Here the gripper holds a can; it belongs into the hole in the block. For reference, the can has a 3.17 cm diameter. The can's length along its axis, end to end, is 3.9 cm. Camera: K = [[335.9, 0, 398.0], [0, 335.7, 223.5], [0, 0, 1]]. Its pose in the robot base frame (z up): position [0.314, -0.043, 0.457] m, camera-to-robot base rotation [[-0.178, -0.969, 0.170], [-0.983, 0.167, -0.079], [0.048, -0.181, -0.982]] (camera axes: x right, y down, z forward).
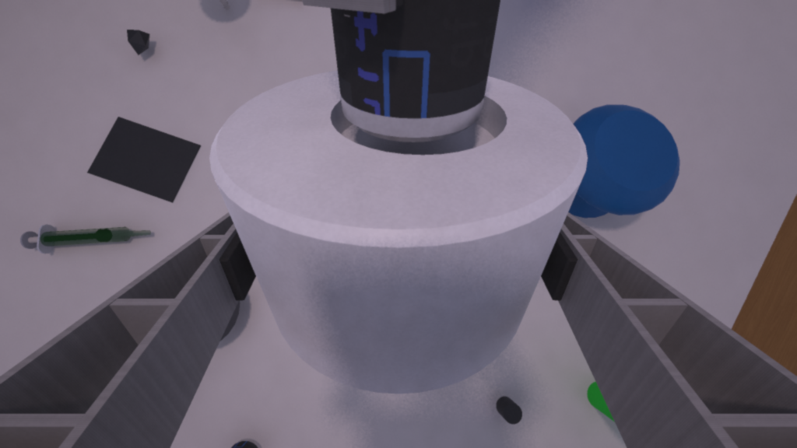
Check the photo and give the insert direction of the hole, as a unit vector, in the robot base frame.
[-0.62, 0.07, -0.78]

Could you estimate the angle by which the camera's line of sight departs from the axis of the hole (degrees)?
67

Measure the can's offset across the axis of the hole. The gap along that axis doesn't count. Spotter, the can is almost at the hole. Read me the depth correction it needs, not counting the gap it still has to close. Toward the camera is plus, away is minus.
-2 mm

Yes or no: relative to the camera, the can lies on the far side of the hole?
No

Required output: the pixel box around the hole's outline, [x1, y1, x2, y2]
[330, 82, 506, 154]

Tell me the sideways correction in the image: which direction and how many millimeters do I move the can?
Right, 2 mm

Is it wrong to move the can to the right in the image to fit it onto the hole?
No

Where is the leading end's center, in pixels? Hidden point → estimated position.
(411, 114)

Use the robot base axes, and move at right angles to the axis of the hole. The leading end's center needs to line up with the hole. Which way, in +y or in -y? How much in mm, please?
2 mm -y

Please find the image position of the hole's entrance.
(418, 111)

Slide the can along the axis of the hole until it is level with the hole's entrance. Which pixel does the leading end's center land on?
(411, 114)

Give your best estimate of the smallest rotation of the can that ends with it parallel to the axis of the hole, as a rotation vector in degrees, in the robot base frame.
[0, 0, 0]

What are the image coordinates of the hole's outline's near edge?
(417, 154)

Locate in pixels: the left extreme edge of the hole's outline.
(332, 109)

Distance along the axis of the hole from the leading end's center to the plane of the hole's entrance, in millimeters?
0 mm

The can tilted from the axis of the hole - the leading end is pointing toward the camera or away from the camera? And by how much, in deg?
0°
